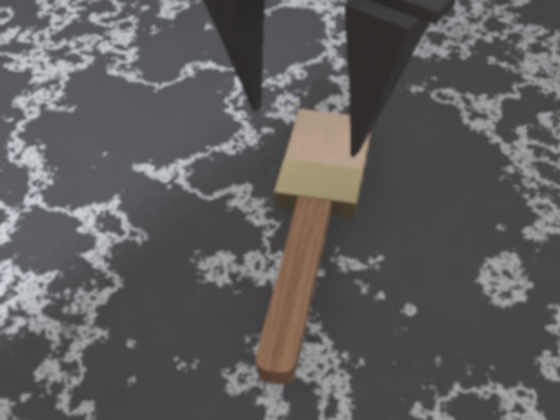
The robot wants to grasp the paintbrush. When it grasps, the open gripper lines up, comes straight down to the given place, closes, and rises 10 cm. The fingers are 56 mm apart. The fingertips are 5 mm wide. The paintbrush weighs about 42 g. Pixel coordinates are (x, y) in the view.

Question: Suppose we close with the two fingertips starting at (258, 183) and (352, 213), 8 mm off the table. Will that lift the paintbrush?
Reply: Yes.
